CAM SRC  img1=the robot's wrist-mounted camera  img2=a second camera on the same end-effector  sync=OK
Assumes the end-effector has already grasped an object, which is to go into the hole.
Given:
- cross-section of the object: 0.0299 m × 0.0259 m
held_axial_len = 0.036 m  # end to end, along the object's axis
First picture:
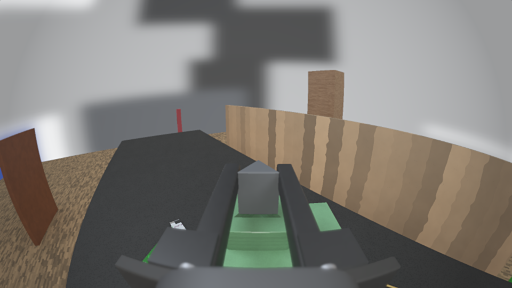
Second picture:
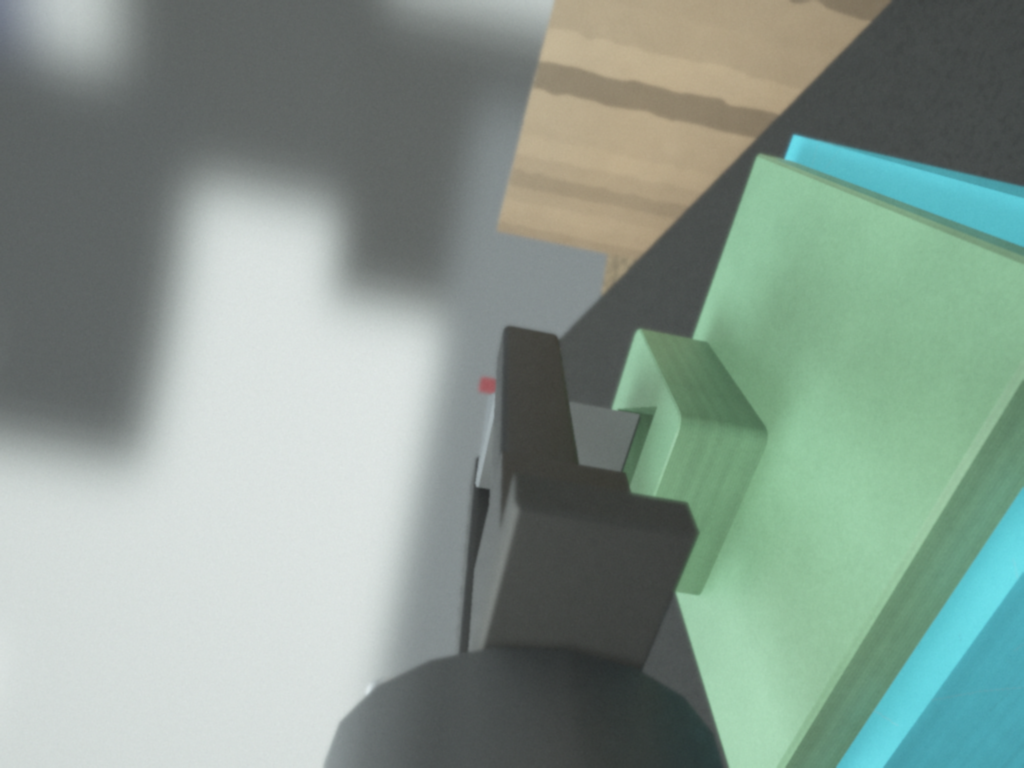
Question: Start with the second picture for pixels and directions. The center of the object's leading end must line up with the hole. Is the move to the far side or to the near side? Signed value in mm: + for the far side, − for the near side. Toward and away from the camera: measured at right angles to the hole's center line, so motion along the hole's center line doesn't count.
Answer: 2
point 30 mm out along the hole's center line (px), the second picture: (519, 427)
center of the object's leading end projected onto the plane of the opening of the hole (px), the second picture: (630, 449)
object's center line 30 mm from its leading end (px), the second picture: (509, 427)
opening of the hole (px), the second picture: (629, 446)
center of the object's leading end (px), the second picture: (621, 447)
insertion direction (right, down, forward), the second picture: [0.98, 0.18, 0.09]
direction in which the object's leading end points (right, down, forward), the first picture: [0.00, 0.96, 0.27]
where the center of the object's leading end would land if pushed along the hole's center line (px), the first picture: (258, 211)
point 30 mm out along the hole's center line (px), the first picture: (257, 177)
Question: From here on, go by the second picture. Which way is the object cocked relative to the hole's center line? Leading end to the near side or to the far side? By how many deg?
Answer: 0°
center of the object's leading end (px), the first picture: (258, 208)
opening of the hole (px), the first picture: (257, 209)
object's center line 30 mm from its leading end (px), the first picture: (258, 175)
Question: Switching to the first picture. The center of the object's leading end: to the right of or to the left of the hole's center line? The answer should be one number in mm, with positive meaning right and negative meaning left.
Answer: 0
